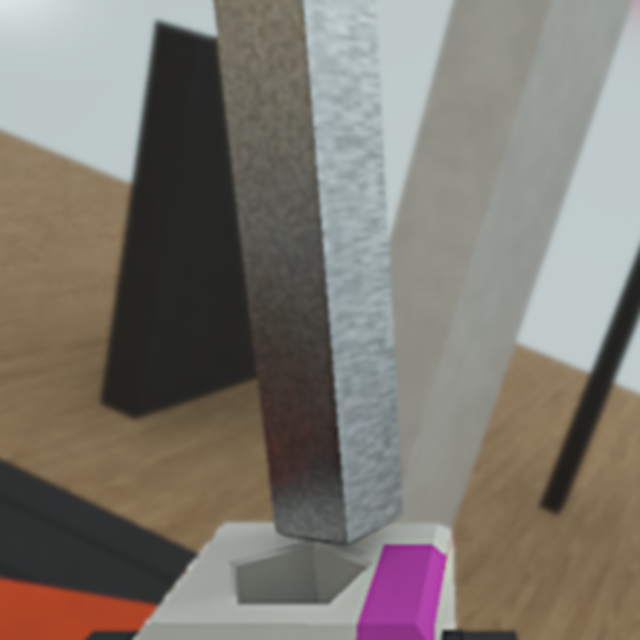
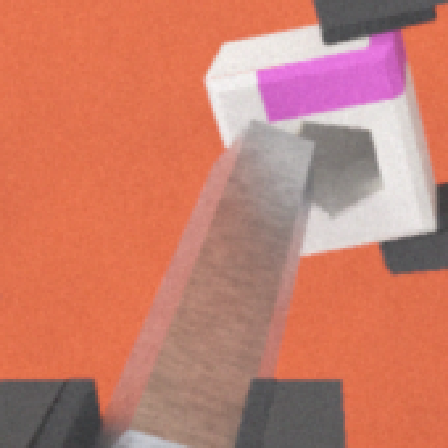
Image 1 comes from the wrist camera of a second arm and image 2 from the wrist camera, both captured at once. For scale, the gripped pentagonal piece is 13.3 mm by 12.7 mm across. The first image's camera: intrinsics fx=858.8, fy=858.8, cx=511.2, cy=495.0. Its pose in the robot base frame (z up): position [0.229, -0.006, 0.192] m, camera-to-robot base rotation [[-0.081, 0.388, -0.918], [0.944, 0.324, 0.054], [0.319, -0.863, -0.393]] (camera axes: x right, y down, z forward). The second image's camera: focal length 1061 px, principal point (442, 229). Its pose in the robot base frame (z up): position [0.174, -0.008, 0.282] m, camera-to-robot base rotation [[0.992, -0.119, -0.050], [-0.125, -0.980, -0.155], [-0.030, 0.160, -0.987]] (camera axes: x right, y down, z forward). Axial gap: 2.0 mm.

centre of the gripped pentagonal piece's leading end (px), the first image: (338, 523)
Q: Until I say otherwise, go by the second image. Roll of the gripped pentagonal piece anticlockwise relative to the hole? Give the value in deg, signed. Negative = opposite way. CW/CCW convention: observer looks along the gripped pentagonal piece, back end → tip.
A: -16
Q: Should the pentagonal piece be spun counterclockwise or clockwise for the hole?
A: Counterclockwise
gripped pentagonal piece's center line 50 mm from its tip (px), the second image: (192, 404)
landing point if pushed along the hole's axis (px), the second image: (272, 159)
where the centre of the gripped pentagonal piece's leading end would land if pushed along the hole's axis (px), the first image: (339, 540)
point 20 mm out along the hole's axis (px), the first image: (274, 378)
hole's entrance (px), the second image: (334, 168)
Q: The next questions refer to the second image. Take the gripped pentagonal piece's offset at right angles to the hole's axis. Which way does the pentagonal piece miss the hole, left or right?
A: left
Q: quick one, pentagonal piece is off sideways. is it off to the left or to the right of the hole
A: to the left
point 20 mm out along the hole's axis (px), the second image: (320, 241)
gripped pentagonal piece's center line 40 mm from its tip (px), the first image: (303, 116)
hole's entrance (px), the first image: (296, 572)
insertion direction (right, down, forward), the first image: [0.00, 0.92, 0.39]
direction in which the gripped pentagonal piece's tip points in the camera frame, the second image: [-0.01, -0.46, 0.89]
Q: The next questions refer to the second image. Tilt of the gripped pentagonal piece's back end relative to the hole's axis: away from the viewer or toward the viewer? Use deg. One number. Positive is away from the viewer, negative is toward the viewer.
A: 0
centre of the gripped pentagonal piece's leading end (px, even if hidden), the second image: (269, 165)
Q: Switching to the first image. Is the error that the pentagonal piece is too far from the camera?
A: Yes
